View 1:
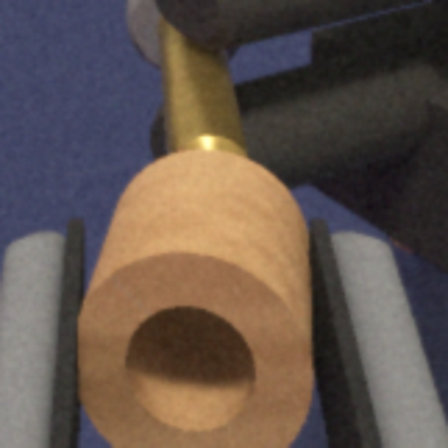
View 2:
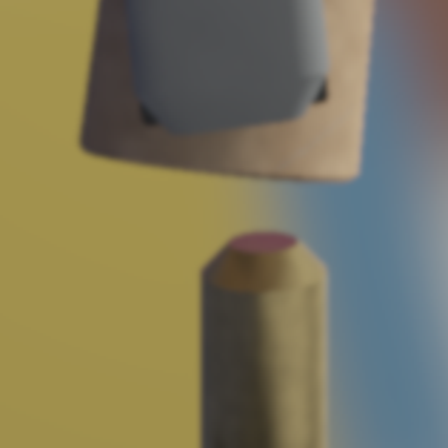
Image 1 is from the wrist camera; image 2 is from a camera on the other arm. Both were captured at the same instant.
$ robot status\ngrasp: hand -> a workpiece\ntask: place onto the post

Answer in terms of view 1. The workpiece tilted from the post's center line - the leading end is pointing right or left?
right
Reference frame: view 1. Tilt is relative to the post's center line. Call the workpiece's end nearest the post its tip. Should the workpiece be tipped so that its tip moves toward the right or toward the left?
Its tip should move toward the left.
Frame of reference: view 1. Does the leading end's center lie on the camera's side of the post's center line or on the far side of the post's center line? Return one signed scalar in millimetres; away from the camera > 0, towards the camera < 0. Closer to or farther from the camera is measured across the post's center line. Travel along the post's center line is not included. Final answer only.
2.3
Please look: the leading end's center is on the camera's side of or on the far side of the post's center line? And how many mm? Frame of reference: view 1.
far side, 2.3 mm
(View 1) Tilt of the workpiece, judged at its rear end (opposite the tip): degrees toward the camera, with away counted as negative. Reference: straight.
7.9°
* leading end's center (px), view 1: (209, 243)
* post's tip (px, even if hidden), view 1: (211, 184)
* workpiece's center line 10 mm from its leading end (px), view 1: (196, 326)
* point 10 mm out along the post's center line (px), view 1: (223, 272)
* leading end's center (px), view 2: (217, 164)
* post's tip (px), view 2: (263, 241)
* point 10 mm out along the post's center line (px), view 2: (263, 38)
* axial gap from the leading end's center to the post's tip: 3.7 mm
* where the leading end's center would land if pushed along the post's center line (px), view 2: (217, 240)
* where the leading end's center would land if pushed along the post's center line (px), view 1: (205, 211)
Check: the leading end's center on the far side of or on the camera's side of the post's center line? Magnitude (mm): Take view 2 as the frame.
far side, 0.3 mm
